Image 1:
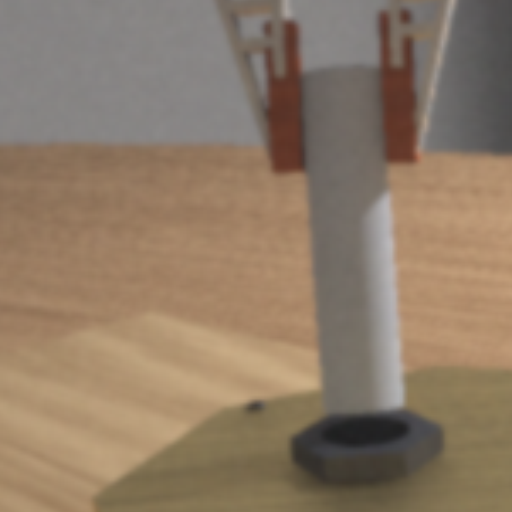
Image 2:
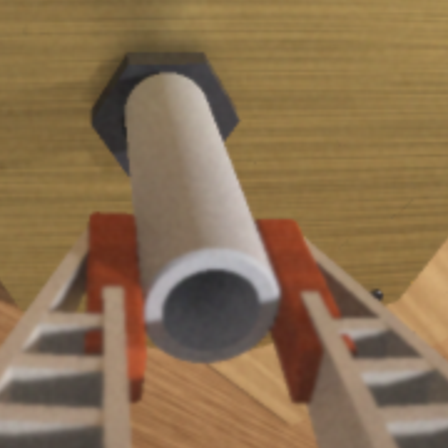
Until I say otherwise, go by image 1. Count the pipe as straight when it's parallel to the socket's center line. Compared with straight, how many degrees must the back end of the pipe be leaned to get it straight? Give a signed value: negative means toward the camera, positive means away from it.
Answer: -11°
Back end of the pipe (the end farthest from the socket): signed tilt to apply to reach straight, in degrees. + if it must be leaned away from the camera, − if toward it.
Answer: -11°
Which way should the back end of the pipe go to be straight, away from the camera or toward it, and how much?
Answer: Toward the camera, 11 degrees.
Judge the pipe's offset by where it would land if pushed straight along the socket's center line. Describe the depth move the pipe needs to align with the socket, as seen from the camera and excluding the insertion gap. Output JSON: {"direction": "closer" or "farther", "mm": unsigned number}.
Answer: {"direction": "closer", "mm": 5}
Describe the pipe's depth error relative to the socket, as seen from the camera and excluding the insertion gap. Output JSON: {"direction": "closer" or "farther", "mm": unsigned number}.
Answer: {"direction": "farther", "mm": 5}
